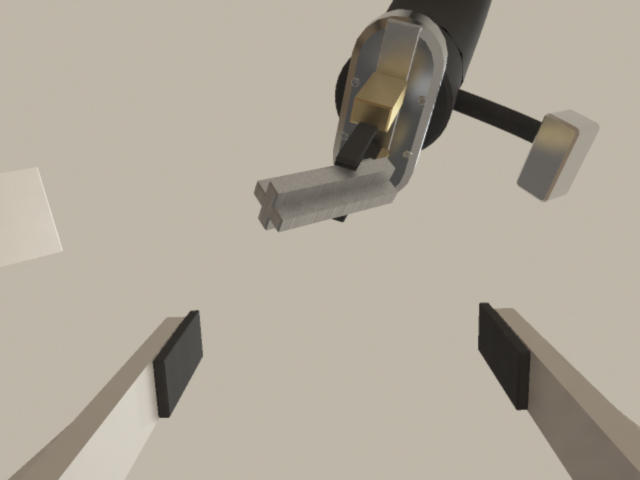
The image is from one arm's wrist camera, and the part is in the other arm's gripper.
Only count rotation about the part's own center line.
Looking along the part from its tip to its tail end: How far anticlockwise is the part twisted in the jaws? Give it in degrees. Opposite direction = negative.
-14
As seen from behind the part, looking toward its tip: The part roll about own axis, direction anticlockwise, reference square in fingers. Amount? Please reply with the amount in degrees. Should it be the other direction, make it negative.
+14
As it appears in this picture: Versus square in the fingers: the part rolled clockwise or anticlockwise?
clockwise
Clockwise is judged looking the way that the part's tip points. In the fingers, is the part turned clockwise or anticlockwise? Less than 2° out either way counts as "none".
anticlockwise
